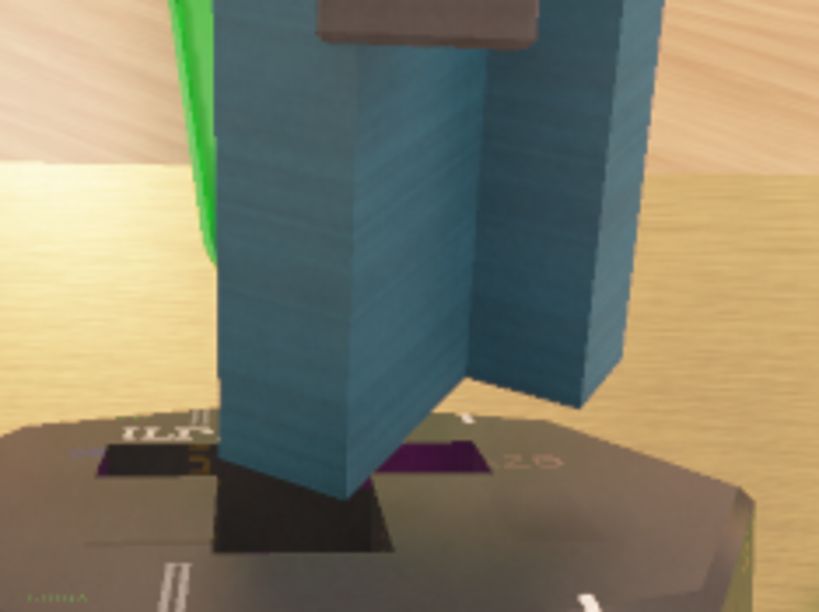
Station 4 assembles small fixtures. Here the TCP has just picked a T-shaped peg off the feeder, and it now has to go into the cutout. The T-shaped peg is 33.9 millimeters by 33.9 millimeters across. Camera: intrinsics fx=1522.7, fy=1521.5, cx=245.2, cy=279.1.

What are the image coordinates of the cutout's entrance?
[295, 490]

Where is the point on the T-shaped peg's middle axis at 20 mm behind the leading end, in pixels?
[384, 183]

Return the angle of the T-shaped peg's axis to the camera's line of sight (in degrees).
60 degrees

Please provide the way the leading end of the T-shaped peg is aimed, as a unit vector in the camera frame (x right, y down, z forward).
[0.00, 0.90, 0.44]

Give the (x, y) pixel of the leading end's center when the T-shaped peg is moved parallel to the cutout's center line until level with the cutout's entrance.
[376, 466]

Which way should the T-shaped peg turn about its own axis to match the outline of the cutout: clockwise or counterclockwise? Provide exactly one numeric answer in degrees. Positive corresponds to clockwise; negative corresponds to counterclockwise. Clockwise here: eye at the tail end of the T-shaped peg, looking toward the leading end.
-32

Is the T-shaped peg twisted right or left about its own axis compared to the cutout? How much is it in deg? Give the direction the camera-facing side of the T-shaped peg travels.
left, 32 degrees

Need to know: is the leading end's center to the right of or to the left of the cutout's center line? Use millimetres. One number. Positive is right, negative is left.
+7.1

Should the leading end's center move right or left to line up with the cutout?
left

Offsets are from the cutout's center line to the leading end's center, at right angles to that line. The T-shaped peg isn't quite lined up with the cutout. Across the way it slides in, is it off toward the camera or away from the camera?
away

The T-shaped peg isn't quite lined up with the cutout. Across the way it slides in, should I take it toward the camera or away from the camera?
toward

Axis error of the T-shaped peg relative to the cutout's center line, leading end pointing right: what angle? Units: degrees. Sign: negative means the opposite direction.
-1

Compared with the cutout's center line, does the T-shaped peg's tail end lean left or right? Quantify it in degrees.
right, 1 degree

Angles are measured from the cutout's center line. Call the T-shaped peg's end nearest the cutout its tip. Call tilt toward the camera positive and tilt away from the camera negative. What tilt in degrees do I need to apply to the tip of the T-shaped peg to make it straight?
+19°

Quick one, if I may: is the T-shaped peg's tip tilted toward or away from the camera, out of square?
Away
